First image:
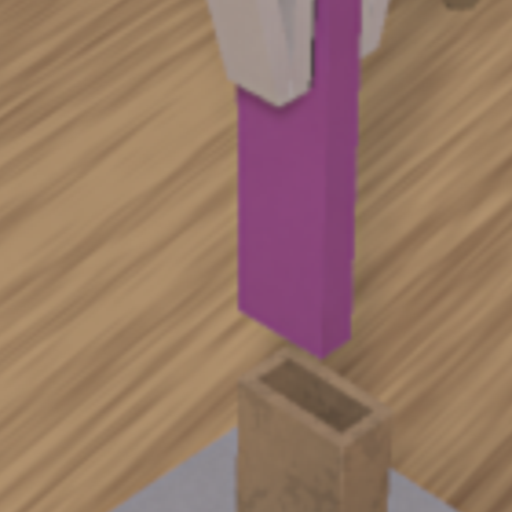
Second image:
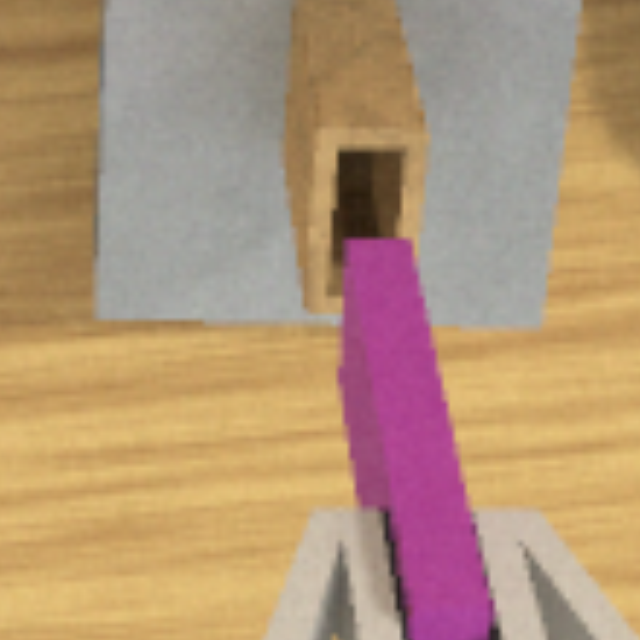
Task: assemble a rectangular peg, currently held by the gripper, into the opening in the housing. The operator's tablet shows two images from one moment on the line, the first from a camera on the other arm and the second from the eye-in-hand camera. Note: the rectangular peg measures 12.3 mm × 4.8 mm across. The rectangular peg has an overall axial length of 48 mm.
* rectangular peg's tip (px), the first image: x=293, y=324
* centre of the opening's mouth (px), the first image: x=315, y=395
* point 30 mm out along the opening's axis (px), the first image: x=323, y=173
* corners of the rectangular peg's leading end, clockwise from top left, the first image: x=237, y=310, x=267, y=290, x=351, y=338, x=321, y=359
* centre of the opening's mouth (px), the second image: x=365, y=223
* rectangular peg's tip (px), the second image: x=373, y=311
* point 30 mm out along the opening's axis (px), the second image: x=404, y=420
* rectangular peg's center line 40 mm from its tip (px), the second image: x=431, y=616
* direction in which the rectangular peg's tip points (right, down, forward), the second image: [0.00, -0.51, 0.86]
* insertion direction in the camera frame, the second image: [0.00, -0.50, 0.87]
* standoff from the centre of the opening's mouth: 8 mm
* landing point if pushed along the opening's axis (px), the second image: x=364, y=261
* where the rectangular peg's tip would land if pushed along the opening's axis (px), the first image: x=292, y=381

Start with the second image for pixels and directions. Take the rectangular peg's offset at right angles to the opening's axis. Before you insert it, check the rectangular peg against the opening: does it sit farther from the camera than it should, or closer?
Farther

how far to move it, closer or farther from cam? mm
closer, 3 mm

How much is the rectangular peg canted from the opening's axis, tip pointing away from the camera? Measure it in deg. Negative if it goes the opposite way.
-1

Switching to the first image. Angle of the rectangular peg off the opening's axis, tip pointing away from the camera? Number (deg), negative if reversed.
0
